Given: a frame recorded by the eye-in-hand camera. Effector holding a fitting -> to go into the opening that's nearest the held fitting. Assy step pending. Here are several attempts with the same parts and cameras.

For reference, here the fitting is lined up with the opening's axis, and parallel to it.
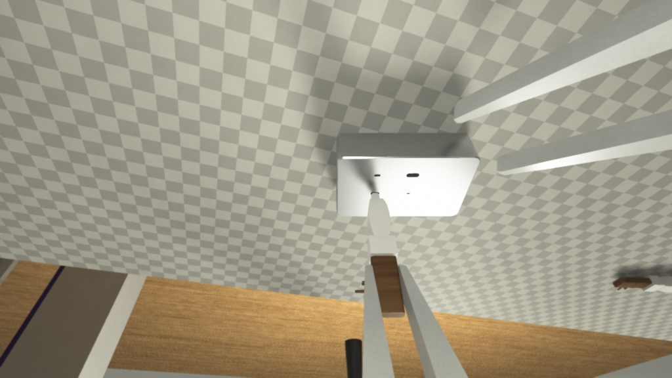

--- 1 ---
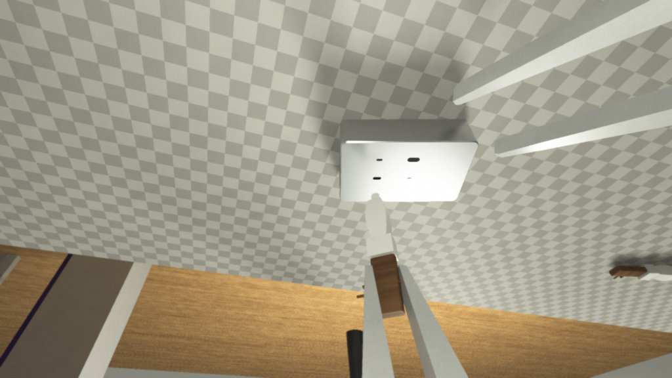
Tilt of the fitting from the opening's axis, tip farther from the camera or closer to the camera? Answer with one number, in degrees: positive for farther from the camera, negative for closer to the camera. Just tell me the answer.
0

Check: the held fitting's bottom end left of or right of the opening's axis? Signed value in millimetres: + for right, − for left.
-2.1

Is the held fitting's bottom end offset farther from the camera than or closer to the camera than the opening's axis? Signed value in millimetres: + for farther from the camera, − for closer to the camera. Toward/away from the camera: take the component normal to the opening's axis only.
1.0

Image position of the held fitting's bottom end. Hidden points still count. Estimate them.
(375, 193)

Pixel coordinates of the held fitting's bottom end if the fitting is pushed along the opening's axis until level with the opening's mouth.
(373, 180)

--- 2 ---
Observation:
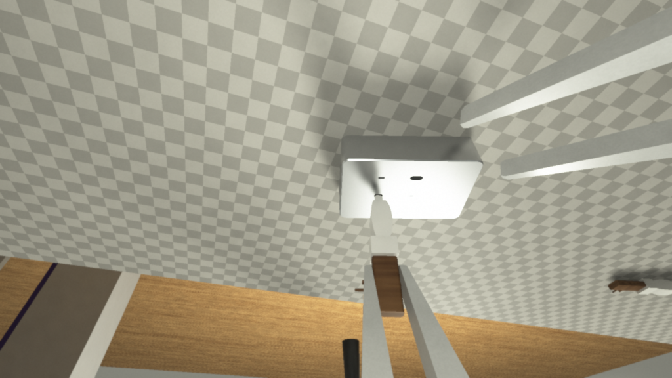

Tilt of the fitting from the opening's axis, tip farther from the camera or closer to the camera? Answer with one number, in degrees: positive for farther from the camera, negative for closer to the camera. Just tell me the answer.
3

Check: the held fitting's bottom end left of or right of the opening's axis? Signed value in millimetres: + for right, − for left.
0.0

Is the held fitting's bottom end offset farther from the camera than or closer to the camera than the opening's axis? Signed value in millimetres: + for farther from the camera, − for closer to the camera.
0.0

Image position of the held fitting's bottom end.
(378, 195)

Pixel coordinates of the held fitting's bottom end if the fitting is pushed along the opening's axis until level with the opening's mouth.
(378, 195)

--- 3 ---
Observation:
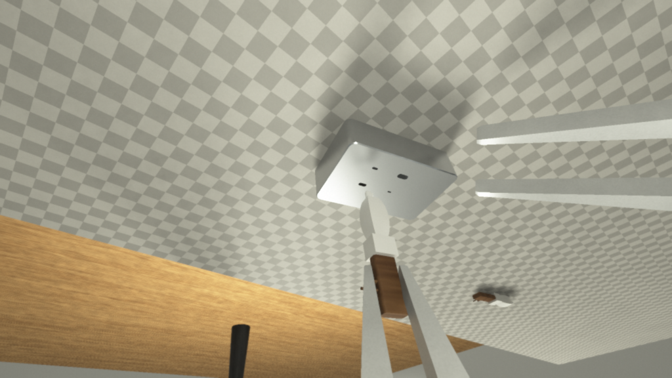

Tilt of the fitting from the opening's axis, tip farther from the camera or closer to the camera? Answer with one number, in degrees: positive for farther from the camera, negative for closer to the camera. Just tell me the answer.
0

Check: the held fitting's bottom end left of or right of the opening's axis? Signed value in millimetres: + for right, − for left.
2.3

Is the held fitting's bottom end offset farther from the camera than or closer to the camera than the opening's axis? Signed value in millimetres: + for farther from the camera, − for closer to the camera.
-2.7

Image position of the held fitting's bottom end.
(368, 191)

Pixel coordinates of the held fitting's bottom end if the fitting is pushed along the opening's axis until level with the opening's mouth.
(366, 180)

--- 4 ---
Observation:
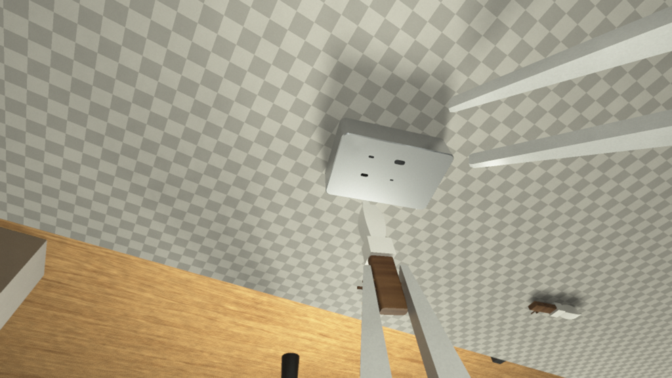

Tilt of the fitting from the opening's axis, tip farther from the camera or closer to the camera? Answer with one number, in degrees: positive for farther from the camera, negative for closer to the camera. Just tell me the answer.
-1

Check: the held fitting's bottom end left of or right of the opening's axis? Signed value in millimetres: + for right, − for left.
-2.3

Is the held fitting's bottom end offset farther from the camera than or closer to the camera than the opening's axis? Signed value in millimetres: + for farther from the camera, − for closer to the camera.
-1.6

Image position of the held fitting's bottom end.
(365, 201)

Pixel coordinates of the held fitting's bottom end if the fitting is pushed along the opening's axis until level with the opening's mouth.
(360, 173)
